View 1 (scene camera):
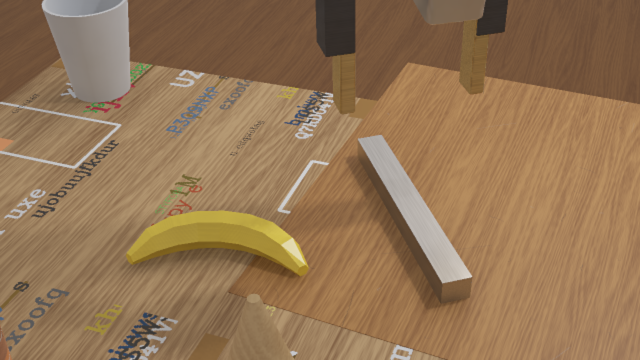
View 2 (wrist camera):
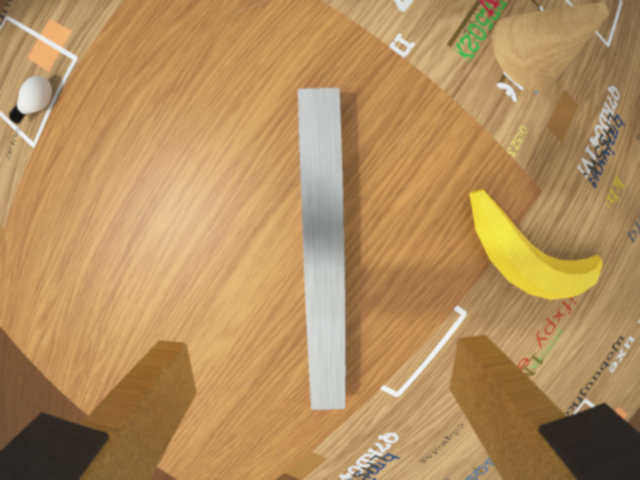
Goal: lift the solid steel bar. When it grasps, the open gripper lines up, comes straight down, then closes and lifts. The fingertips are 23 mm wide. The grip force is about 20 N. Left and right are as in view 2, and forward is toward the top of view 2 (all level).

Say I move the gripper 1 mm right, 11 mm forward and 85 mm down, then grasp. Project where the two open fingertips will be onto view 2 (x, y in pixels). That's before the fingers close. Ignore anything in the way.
[243, 275] and [402, 273]

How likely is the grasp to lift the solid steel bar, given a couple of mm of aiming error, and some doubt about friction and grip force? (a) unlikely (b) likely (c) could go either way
a

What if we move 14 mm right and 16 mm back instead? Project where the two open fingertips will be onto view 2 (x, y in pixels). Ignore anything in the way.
[234, 406] and [476, 394]
